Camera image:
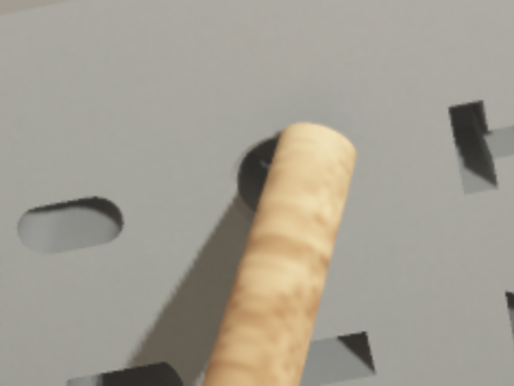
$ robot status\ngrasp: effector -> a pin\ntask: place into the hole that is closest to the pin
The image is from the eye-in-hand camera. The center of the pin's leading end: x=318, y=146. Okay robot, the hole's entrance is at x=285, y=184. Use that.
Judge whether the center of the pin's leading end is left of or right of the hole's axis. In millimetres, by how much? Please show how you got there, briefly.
Tip at x=318, y=146, hole at x=285, y=184
Gap along the axis ≈ 2.5 mm
Pushed straight in, it lands at x=316, y=134
Its miss has a component of 35.6 px right
Scale that way ≈ 8.52 px/mm
Offset = 35.6 / 8.52 = 4.2 mm
=> 4.2 mm right
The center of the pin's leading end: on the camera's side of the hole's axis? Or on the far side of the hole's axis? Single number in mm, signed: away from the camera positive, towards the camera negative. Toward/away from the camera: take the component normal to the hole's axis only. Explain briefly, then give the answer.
Tip at x=318, y=146, hole at x=285, y=184
Gap along the axis ≈ 2.5 mm
Pushed straight in, it lands at x=316, y=134
Its miss has a component of 46.7 px towards the camera
Scale that way ≈ 7.4 px/mm
Offset = 46.7 / 7.4 = 6.3 mm
=> -6.3
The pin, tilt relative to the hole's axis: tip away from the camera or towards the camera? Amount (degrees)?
25 degrees towards
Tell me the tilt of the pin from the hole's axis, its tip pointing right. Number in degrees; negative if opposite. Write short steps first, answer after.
Tip at x=318, y=146
20 mm back along its center line: x=269, y=318
If it were straight, that would be at x=334, y=266
The difference has a component of 70.3 px left
At about 10.24 px/mm, that's 70.3 / 10.24 = 6.9 mm
Its tail end leans asin(6.9 / 20) = 20° that way, so its tip points right
=> 20
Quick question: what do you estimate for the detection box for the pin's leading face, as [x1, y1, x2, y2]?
[280, 123, 356, 169]
